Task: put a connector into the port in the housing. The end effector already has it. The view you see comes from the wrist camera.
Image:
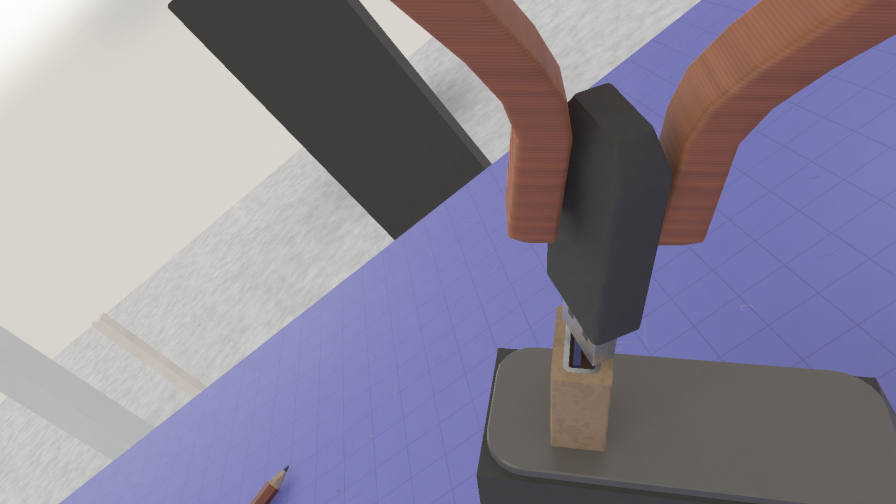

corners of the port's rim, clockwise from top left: (571, 318), (596, 319), (594, 369), (568, 367)
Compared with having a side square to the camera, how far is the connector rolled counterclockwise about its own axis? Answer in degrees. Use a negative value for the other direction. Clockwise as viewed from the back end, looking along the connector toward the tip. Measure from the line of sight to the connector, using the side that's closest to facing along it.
34
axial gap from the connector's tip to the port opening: 1.7 mm
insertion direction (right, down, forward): [0.10, 0.74, 0.66]
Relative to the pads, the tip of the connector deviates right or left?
right
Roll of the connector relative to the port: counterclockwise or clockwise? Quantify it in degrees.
counterclockwise, 31°
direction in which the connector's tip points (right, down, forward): [0.10, 0.64, 0.76]
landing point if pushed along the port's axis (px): (586, 342)
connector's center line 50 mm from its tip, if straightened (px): (600, 97)
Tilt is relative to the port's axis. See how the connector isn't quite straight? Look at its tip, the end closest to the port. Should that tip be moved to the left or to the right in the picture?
Right
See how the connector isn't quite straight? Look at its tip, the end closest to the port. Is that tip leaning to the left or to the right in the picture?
Left
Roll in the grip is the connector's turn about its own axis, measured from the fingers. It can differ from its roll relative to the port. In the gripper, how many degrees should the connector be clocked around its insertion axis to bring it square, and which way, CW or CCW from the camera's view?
23° CW
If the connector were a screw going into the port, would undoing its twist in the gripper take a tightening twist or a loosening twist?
It would take a tightening twist of 23 degrees.
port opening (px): (582, 342)
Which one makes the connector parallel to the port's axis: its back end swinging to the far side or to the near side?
far side
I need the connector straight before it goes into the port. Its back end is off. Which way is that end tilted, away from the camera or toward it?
Toward the camera.
